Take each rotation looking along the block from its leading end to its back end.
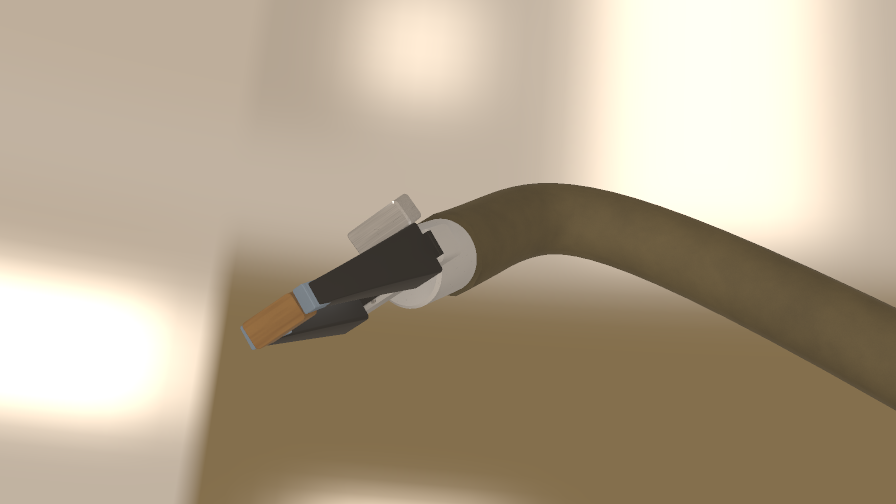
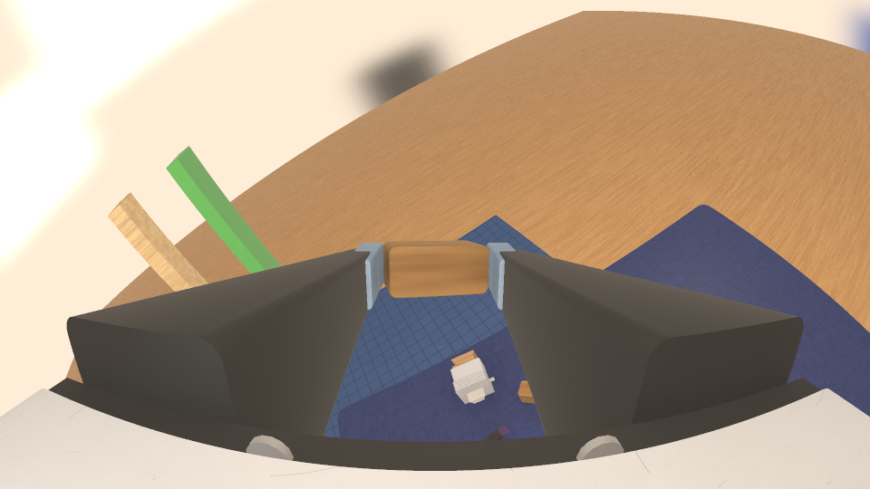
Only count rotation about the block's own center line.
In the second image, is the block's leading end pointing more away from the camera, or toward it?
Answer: away
